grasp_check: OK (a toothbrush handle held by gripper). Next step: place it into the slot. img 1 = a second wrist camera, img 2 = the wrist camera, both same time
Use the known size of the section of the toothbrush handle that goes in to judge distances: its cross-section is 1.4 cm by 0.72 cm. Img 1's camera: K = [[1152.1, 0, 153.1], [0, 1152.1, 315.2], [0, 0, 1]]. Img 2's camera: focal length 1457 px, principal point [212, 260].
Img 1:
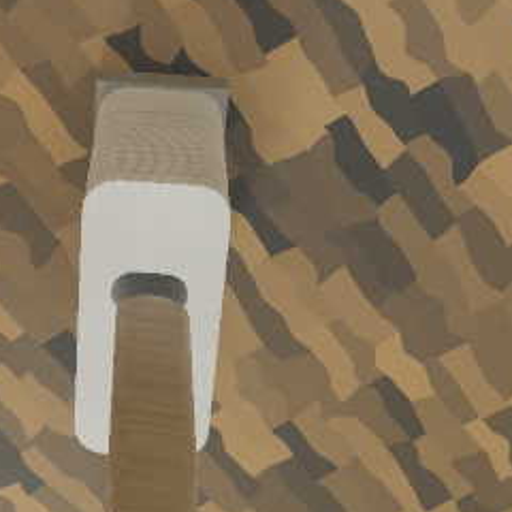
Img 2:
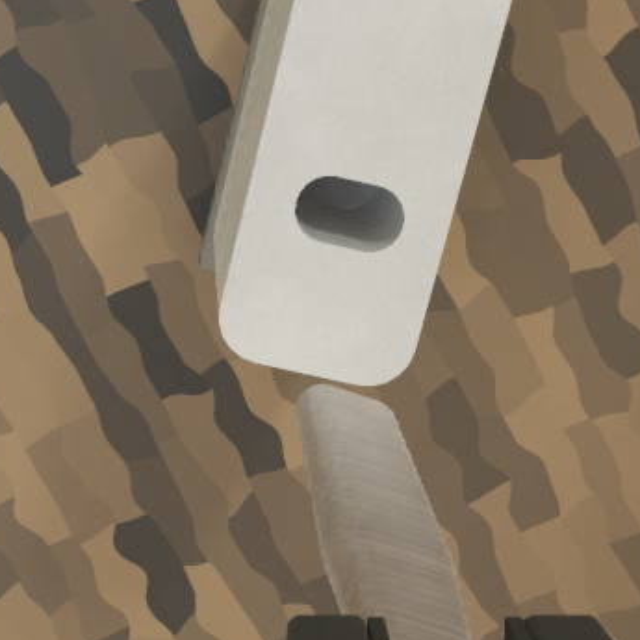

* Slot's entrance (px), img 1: [149, 294]
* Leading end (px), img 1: [152, 305]
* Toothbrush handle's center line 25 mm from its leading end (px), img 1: [152, 379]
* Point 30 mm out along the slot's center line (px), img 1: [146, 363]
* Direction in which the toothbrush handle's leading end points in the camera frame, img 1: [0.00, -0.52, 0.85]
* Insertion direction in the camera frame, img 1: [0.02, -0.50, 0.87]
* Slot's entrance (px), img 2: [349, 214]
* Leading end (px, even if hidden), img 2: [343, 408]
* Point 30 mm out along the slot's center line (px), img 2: [372, 256]
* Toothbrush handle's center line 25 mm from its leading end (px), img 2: [361, 470]
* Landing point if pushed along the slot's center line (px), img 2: [318, 327]
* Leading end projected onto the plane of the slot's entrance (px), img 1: [156, 216]

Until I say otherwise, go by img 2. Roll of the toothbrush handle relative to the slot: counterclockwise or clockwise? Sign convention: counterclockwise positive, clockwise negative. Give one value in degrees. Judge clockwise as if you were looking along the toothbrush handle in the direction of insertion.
-6

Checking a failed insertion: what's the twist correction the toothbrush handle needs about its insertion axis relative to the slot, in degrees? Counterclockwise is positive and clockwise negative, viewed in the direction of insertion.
6°

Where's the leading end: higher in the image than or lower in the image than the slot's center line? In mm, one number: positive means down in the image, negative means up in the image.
19.0

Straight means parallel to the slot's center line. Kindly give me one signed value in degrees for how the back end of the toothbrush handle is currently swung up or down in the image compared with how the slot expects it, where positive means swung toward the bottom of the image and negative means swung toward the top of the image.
-2°

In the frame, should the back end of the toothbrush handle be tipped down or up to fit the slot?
down

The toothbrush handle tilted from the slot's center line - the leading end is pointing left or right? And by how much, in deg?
1° right

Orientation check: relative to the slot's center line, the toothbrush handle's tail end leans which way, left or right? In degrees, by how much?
1° left
